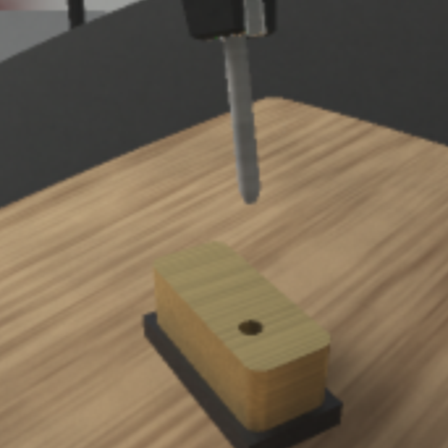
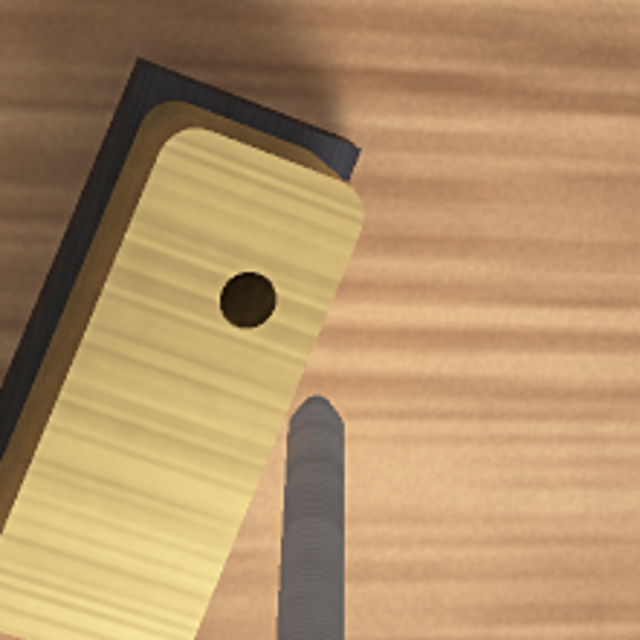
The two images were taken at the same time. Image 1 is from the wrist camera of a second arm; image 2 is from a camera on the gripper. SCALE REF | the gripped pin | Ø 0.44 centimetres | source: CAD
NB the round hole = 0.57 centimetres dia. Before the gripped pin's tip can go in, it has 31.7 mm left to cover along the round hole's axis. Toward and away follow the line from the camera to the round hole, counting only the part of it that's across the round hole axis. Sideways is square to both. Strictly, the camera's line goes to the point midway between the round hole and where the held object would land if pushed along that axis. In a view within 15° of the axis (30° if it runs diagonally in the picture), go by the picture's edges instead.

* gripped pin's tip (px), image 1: (250, 202)
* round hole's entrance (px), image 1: (251, 327)
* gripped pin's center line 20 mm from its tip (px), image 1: (241, 103)
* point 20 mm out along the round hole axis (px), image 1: (252, 251)
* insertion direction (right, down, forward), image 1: [0.03, 0.83, 0.55]
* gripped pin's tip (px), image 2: (316, 408)
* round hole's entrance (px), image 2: (248, 300)
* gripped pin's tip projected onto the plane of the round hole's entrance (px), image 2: (252, 301)
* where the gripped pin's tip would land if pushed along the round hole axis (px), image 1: (249, 328)
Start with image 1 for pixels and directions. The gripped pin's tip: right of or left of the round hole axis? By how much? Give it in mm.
left, 0.4 mm
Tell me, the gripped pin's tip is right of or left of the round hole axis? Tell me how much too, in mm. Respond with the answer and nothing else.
left, 0.4 mm
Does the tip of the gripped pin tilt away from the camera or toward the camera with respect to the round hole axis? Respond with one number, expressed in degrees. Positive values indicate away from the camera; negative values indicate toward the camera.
-19
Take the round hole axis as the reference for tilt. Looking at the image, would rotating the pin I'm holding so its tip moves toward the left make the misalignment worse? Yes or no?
No
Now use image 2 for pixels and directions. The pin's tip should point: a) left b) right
a
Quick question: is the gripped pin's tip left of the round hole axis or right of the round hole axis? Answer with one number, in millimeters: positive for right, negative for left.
0.3
